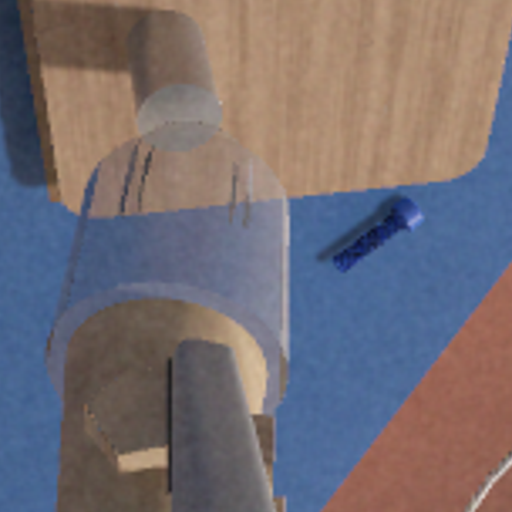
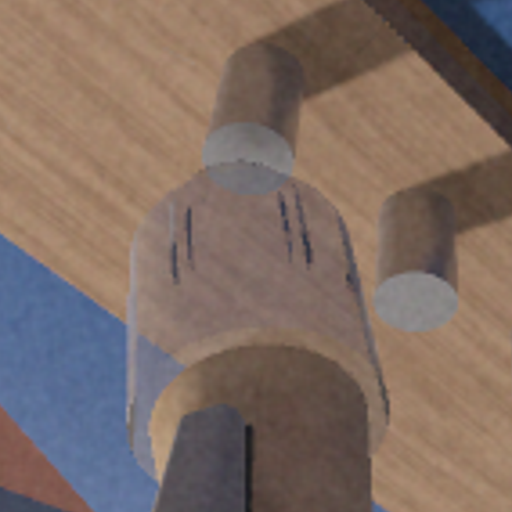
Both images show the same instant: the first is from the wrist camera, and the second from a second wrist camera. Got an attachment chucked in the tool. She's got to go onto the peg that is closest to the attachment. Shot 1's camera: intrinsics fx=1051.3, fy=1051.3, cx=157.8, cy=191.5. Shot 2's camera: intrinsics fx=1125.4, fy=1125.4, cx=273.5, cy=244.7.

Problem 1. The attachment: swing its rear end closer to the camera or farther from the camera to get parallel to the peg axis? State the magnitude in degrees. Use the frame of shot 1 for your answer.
6° farther

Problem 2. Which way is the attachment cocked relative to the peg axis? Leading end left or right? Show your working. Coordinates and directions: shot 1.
Leading end at (190, 171)
50 mm back along its center line: (154, 458)
If it were straight, that would be at (251, 475)
The difference has a component of 90.6 px left
At about 9.44 px/mm, that's 90.6 / 9.44 = 9.6 mm
Its rear end leans asin(9.6 / 50) = 11° that way, so its leading end points right
Final answer: right
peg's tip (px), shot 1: (179, 118)
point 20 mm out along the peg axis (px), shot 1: (197, 208)
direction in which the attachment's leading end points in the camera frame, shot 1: [0.10, -0.62, 0.78]
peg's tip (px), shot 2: (247, 159)
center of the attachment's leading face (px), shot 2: (236, 216)
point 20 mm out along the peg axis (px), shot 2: (228, 257)
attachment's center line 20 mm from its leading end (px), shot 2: (247, 315)
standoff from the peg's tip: 12.0 mm
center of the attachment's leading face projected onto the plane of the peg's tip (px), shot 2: (247, 159)
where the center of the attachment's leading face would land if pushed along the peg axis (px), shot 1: (180, 118)

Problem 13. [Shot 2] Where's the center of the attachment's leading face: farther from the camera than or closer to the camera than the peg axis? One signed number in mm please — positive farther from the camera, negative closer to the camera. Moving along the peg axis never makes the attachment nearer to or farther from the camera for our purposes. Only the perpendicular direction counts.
0.0

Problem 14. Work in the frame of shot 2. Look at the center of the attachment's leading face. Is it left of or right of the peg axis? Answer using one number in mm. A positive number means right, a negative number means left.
0.0

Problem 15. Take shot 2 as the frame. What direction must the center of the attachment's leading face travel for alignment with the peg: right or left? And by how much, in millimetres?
0.0 mm
